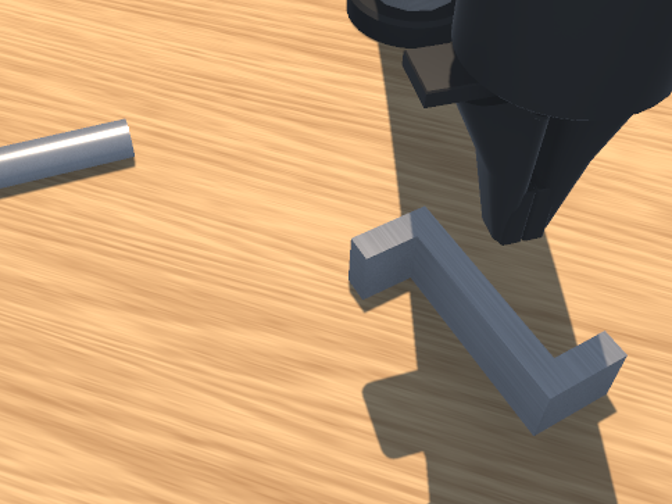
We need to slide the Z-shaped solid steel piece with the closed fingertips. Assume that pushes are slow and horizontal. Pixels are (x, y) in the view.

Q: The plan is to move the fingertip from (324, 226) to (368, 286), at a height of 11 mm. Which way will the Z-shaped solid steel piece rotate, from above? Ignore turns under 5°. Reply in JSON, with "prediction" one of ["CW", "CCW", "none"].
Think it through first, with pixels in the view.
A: In the view, it goes mostly down.
The center of mass is at (476, 314). Projected to the push's height, it's at (474, 321).
The push's line passes left of the center of mass.
Pushing down, left of the center of mass, turns it counterclockwise.
Answer: {"prediction": "CCW"}
